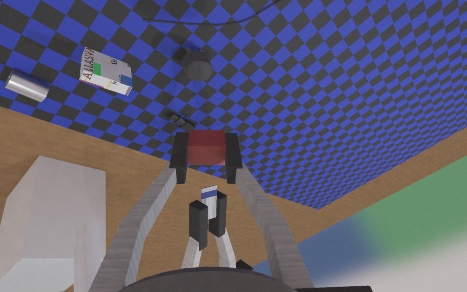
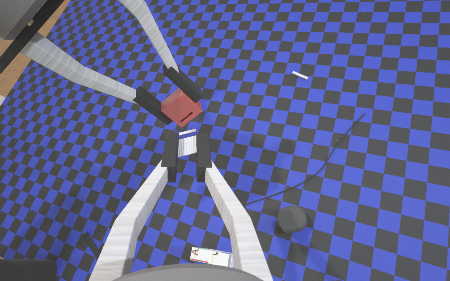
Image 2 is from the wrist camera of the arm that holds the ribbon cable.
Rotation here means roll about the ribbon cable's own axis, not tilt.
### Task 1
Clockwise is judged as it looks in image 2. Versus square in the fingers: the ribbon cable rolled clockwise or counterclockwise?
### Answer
Counterclockwise
